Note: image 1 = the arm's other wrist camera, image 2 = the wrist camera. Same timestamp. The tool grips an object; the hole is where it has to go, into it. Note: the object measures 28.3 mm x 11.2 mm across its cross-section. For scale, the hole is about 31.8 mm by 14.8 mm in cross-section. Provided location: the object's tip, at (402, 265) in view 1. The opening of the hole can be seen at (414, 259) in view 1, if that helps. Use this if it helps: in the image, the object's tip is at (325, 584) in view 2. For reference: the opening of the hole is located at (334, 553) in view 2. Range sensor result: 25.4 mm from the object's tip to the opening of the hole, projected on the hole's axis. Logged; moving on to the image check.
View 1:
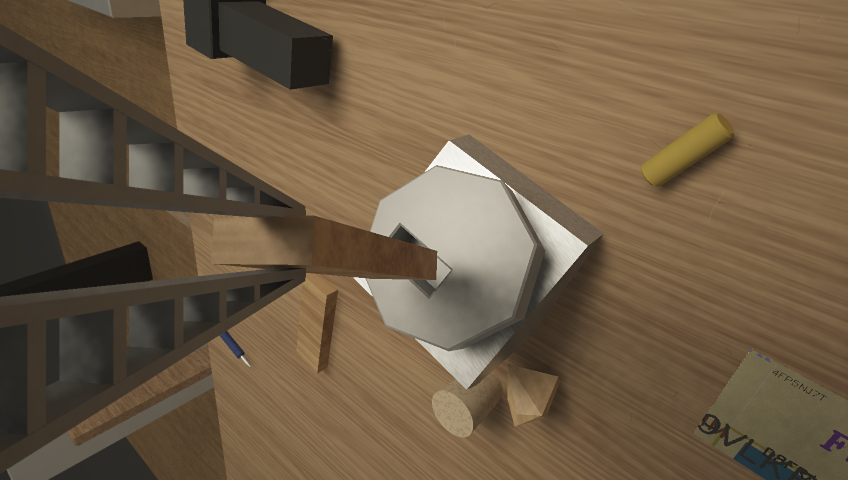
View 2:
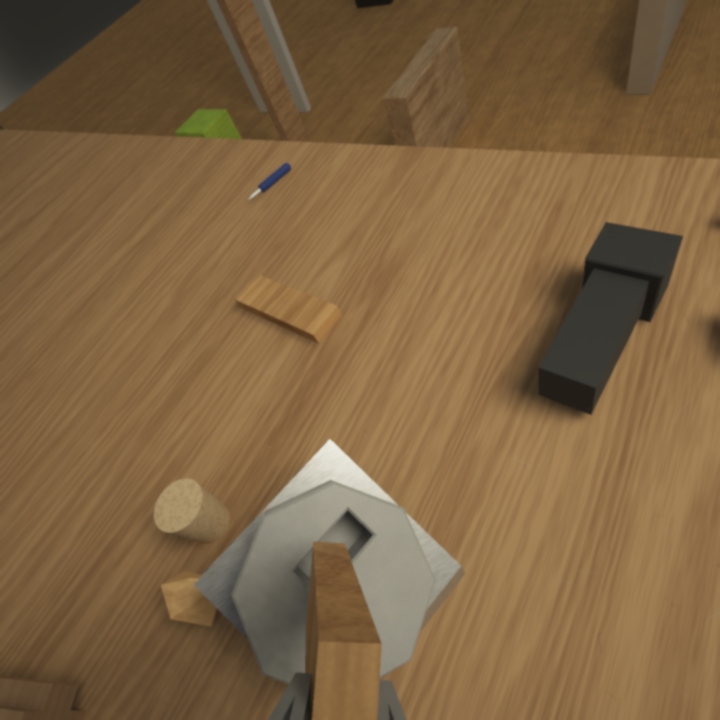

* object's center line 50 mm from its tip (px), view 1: (340, 254)
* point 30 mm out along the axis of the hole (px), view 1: (384, 252)
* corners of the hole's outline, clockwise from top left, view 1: (399, 225), (450, 269), (429, 296), (380, 250)
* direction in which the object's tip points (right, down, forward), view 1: [0.34, 0.11, 0.93]
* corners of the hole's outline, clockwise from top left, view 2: (347, 510), (373, 535), (319, 598), (293, 572)
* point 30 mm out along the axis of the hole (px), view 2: (341, 569)
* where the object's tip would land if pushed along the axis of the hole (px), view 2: (321, 568)
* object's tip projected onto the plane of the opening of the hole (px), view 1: (426, 270)
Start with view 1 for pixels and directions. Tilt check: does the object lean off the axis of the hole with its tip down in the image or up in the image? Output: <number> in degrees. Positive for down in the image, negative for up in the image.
-1.0
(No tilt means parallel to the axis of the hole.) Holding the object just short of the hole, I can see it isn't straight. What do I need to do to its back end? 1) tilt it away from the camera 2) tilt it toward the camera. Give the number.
1
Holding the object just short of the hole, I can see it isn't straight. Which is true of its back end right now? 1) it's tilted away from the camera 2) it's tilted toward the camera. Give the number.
2
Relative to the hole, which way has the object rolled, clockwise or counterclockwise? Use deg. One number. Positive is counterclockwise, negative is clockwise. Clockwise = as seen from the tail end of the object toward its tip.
38.9
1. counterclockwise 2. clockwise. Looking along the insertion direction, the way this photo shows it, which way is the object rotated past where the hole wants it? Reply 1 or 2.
1
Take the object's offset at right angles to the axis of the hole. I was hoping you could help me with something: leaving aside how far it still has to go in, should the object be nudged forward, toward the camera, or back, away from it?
back
